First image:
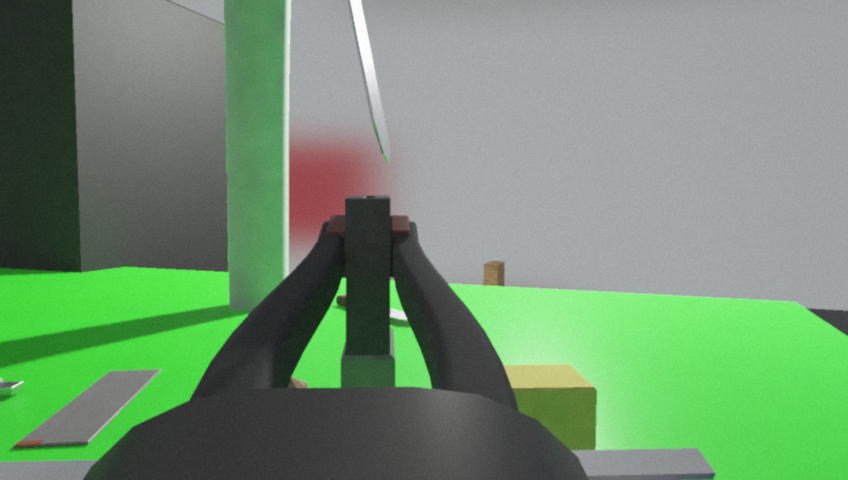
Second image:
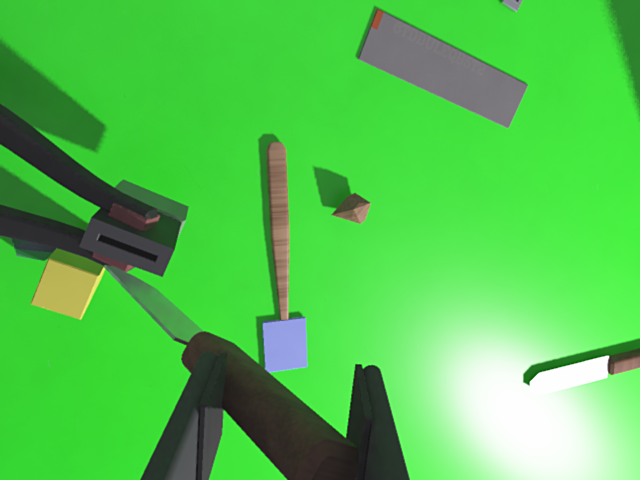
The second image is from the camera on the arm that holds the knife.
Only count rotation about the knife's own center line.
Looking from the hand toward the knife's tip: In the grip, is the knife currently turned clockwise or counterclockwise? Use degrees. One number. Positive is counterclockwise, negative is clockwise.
-31
